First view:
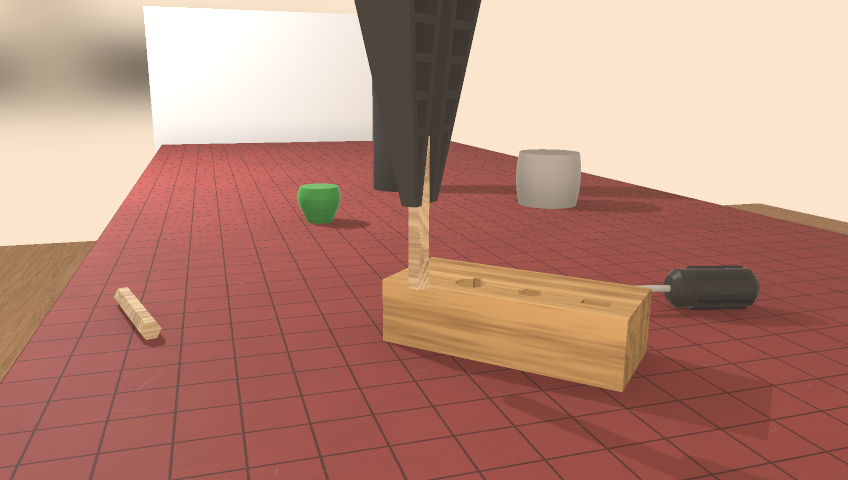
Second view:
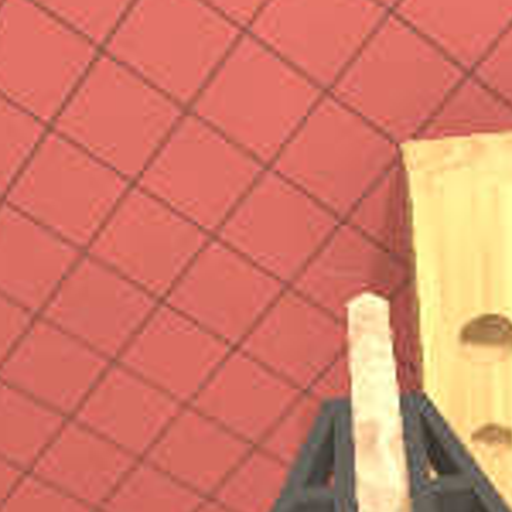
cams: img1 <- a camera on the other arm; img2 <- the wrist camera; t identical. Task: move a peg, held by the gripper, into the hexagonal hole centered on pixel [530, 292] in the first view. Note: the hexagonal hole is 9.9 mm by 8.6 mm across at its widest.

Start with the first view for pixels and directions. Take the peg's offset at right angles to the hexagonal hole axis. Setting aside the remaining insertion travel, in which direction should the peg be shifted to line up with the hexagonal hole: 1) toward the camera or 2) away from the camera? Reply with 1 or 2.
2
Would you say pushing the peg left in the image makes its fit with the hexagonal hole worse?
Yes
